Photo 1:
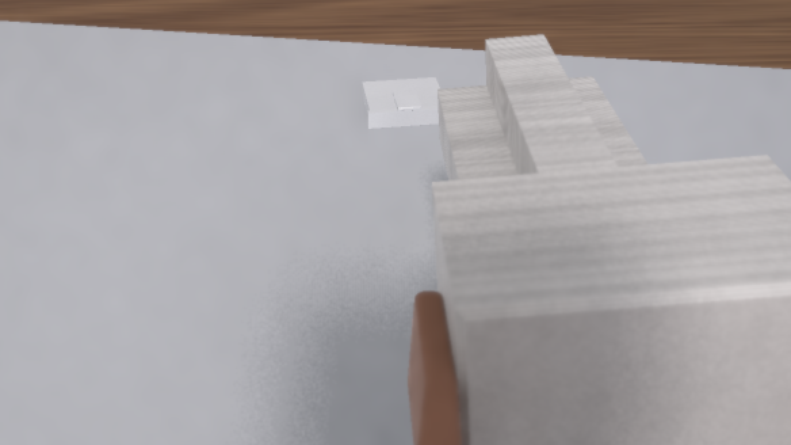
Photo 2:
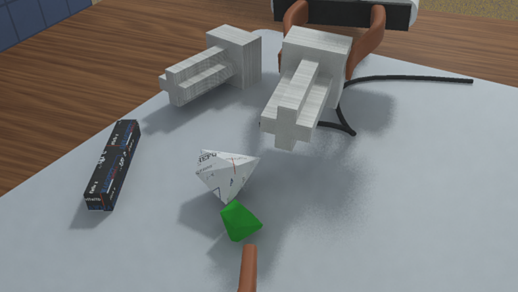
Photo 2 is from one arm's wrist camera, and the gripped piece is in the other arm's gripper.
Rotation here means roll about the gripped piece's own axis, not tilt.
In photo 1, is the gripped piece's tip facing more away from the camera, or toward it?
Away
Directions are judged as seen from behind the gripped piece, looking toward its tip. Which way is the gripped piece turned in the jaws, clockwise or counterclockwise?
Counterclockwise
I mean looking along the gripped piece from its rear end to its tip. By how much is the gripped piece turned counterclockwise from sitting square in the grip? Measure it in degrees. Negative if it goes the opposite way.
+7
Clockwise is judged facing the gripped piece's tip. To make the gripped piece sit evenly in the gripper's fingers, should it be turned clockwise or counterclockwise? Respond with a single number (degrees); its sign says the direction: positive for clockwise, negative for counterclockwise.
-7
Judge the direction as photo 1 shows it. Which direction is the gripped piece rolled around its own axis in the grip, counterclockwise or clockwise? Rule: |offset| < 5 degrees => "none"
Counterclockwise
